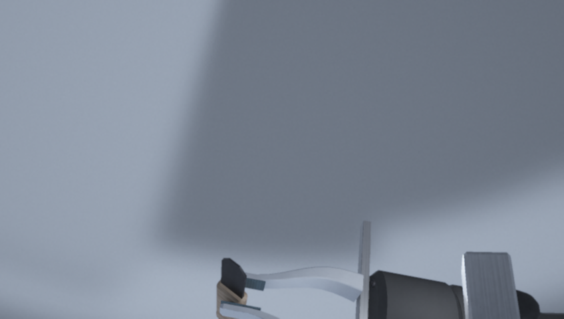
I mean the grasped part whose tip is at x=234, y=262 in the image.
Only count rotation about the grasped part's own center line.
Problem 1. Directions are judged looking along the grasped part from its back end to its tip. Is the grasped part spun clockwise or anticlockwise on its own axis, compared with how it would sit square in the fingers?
Anticlockwise
